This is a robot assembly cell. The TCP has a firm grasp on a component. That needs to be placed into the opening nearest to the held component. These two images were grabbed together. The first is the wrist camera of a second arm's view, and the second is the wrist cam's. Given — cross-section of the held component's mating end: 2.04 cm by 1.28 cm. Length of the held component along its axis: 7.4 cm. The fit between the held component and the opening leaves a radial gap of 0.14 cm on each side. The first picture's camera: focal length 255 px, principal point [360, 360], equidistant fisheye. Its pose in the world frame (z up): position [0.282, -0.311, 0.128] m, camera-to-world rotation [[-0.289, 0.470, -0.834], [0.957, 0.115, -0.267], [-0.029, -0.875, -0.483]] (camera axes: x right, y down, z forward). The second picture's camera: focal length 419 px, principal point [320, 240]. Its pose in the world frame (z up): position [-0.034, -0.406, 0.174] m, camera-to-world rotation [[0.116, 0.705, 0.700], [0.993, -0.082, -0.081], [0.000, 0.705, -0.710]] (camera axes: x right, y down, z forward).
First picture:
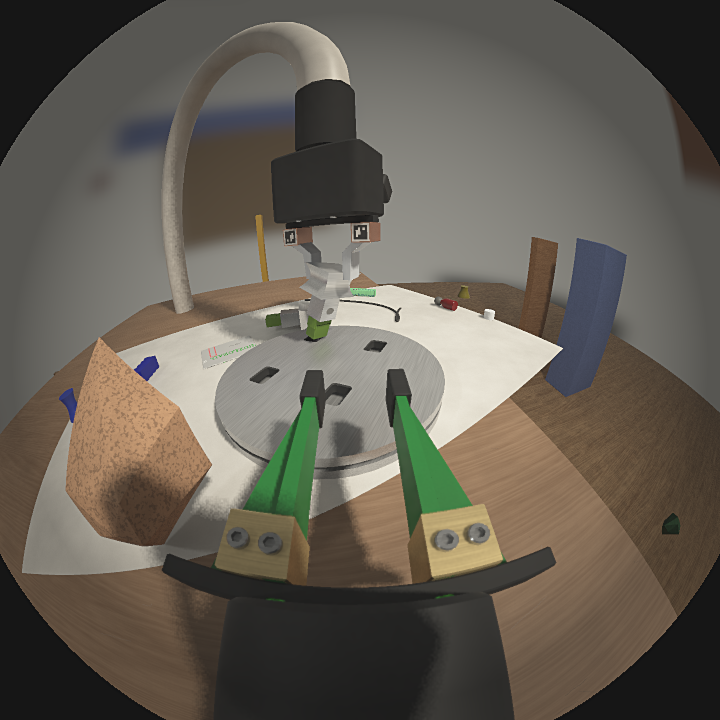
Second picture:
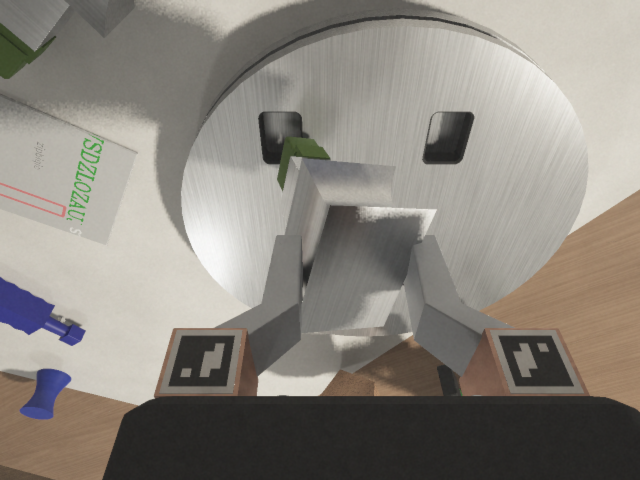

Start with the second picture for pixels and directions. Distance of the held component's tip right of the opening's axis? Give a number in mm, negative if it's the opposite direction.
6.3
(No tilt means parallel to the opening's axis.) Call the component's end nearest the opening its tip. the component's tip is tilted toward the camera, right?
no
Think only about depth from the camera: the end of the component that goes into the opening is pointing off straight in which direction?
Away from the camera
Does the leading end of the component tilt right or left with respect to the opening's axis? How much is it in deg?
Left, 17°
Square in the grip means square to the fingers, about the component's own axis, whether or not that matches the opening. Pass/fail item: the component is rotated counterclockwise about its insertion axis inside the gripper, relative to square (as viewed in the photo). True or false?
False
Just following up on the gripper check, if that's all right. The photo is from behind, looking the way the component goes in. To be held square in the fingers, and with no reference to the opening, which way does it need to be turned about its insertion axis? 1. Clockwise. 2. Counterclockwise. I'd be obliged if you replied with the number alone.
2
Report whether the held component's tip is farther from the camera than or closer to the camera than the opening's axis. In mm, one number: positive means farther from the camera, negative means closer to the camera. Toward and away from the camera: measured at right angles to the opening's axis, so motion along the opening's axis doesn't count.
5.6
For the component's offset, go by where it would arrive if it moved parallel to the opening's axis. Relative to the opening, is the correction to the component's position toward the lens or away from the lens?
Toward the lens
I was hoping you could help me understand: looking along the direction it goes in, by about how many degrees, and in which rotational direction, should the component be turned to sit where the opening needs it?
15° counterclockwise
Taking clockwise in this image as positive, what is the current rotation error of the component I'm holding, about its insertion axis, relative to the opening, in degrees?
+15°
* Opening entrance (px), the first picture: [315, 336]
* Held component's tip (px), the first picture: [316, 335]
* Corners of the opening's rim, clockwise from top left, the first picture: [303, 339], [315, 331], [327, 333], [316, 341]
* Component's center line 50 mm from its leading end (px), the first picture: [327, 290]
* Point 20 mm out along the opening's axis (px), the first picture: [313, 319]
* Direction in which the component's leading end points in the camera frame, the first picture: [-0.29, 0.82, 0.49]
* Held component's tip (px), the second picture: [295, 159]
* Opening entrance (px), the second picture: [281, 139]
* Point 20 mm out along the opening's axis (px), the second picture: [278, 167]
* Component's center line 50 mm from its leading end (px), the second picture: [334, 227]
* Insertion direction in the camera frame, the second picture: [0.00, -0.70, 0.71]
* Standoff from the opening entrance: 5.3 mm
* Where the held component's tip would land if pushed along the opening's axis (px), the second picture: [295, 152]
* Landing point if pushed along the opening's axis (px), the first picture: [316, 339]
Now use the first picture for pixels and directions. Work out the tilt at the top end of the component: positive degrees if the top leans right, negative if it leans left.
+18°
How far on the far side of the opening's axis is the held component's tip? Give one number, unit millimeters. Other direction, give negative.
-8.4
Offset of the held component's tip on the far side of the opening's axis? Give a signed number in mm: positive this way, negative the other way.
-8.4
